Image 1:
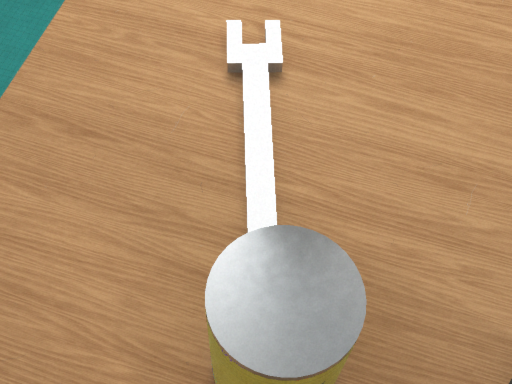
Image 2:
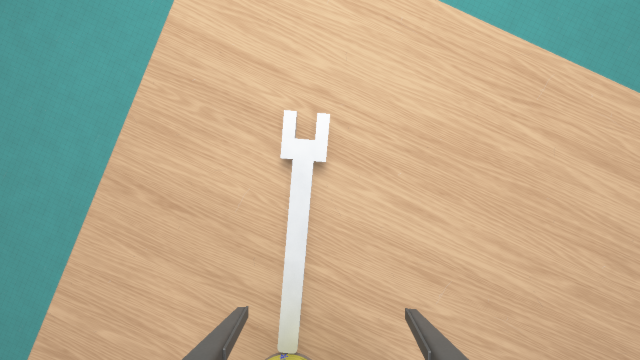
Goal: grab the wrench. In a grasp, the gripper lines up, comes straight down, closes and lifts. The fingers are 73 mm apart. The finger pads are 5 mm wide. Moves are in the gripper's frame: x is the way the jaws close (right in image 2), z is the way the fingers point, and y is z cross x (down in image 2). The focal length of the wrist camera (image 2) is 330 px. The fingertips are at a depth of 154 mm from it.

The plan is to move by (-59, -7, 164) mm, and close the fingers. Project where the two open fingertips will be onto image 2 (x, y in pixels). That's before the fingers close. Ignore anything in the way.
(227, 226) and (302, 226)

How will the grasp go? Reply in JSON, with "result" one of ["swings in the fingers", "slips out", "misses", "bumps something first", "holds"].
{"result": "bumps something first"}
